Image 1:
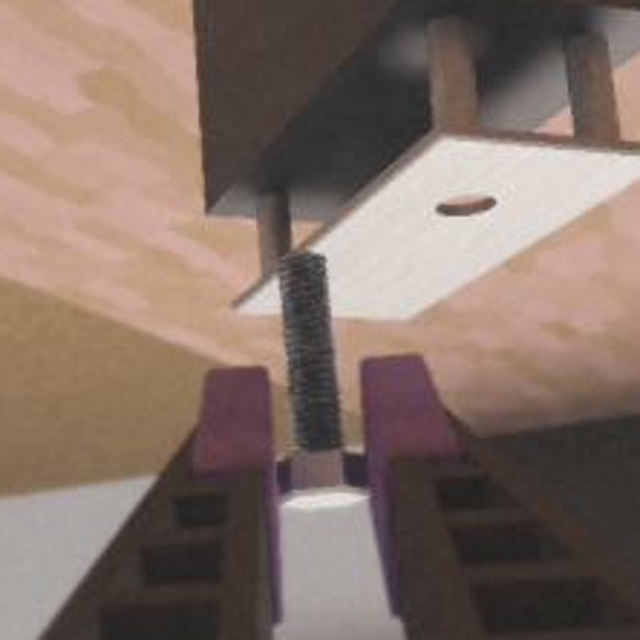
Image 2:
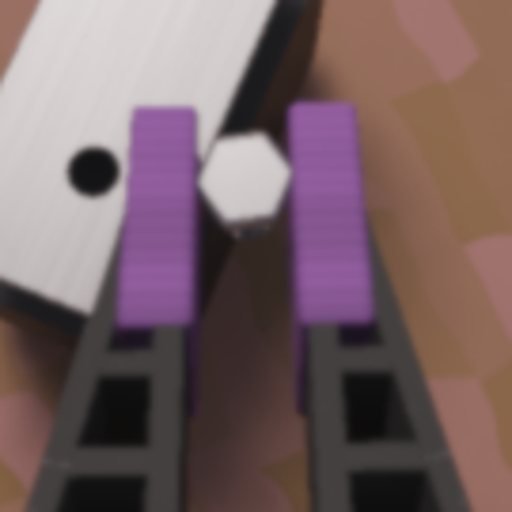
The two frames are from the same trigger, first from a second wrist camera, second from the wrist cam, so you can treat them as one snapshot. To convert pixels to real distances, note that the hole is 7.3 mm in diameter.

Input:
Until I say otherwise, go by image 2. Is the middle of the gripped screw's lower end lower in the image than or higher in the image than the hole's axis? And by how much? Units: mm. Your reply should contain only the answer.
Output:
7.3 mm lower

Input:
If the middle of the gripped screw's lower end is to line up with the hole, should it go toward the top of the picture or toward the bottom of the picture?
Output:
Up

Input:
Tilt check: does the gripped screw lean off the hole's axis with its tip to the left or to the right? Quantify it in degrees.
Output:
1° right

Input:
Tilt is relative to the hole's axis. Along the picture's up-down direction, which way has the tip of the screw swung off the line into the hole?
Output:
Upward

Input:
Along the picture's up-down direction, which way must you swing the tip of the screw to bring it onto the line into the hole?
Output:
Downward

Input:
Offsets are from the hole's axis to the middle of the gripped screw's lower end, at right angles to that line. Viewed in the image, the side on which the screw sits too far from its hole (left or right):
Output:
Right

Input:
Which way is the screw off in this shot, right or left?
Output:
It's off to the right.

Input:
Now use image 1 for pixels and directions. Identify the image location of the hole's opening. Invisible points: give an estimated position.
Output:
(465, 205)

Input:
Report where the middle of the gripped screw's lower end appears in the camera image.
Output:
(301, 260)

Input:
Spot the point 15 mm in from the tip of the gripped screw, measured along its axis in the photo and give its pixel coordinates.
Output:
(313, 389)

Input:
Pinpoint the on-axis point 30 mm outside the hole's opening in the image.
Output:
(494, 456)

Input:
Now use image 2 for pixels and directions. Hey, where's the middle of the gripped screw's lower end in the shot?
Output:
(247, 216)

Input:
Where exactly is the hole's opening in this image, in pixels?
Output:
(93, 171)

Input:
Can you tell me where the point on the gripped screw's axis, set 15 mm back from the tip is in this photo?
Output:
(246, 197)

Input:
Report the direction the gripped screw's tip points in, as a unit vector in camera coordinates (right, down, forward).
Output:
[-0.02, 0.19, 0.98]

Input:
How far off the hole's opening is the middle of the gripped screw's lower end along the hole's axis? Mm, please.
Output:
7.5 mm

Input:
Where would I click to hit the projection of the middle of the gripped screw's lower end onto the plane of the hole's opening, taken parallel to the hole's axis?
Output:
(247, 227)

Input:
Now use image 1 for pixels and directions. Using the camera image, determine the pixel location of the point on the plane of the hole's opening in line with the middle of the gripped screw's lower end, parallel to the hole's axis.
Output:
(296, 196)

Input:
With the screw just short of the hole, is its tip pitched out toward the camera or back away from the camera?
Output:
Back away from the camera

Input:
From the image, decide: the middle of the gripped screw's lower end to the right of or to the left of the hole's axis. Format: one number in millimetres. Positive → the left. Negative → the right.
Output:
+19.2
